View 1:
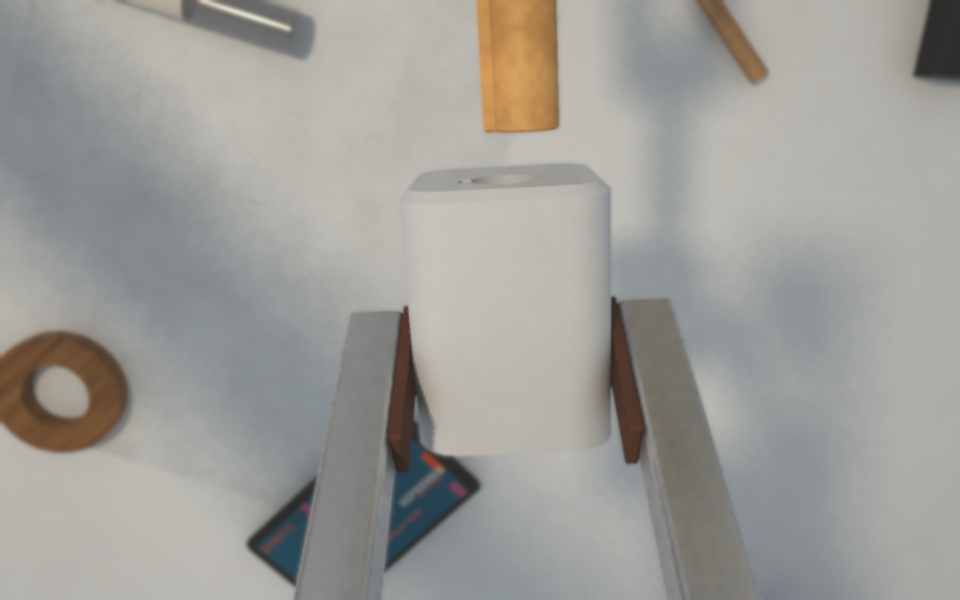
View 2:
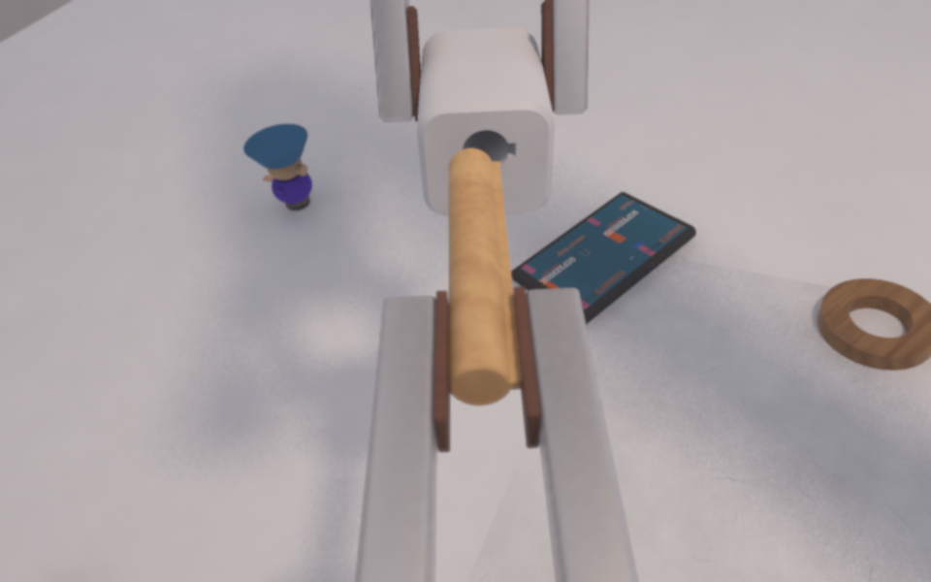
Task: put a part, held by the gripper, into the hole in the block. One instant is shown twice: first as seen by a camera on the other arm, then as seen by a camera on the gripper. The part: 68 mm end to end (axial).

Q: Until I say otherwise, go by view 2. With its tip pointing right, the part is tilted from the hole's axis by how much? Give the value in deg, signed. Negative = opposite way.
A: 0

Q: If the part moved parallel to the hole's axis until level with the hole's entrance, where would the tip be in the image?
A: (469, 149)

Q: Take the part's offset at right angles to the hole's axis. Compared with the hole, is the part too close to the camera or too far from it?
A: Too close

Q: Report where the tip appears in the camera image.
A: (470, 166)

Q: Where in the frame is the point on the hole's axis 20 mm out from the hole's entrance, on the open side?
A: (489, 197)

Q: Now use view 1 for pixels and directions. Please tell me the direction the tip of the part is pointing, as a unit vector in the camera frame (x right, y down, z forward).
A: [0.06, 0.95, 0.30]

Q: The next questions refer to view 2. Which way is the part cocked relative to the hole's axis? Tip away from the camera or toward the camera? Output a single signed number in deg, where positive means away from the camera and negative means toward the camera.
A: 1

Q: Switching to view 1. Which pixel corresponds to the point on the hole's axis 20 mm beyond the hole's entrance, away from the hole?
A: (498, 52)

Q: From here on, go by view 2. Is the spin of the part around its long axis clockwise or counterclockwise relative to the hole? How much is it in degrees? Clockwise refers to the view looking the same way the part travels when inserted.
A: counterclockwise, 1°

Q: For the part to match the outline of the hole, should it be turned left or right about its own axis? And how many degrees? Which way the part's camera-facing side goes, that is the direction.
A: right, 1°

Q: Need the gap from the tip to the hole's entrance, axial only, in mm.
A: 7.8 mm

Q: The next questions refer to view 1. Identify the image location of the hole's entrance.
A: (504, 179)

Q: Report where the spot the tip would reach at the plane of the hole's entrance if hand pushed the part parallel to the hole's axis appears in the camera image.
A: (528, 178)

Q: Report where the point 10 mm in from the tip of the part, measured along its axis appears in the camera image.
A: (524, 65)

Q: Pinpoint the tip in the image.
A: (526, 130)

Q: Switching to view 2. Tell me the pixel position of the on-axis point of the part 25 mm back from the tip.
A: (473, 230)

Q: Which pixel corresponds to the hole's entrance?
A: (485, 150)
